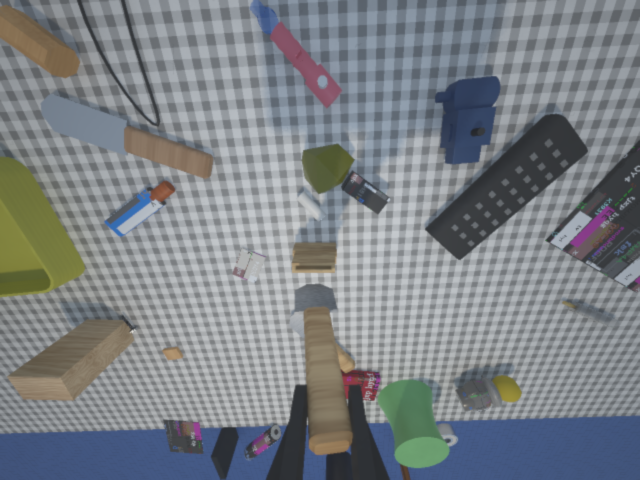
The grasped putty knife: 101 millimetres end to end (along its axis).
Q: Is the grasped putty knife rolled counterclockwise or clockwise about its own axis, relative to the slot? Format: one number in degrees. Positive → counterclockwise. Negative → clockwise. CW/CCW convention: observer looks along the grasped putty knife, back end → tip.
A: -2
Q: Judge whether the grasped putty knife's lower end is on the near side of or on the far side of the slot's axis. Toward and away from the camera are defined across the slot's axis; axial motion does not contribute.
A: Far side
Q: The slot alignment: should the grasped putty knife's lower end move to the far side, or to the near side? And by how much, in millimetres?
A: Near side, 7.2 mm
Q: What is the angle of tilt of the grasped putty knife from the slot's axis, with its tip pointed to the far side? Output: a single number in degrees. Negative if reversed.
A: -1
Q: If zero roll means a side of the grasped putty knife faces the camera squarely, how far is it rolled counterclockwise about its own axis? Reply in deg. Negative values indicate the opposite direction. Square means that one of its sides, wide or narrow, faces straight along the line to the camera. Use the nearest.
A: -6
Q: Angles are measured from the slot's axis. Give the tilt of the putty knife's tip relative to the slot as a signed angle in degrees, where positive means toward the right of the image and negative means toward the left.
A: -7°
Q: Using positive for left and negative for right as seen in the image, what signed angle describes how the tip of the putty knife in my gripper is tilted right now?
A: 7°
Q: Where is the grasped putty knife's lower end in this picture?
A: x=313, y=284
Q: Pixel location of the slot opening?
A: x=313, y=267
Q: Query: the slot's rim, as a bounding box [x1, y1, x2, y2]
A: [295, 265, 331, 270]
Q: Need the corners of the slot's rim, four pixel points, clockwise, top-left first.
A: x=295, y=265, x=331, y=265, x=331, y=270, x=295, y=270
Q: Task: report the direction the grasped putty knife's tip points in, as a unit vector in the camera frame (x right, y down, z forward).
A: [-0.13, -0.42, 0.90]
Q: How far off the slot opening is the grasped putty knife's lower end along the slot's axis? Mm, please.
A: 12.7 mm
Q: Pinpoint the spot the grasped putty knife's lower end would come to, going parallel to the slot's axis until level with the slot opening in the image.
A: x=314, y=275
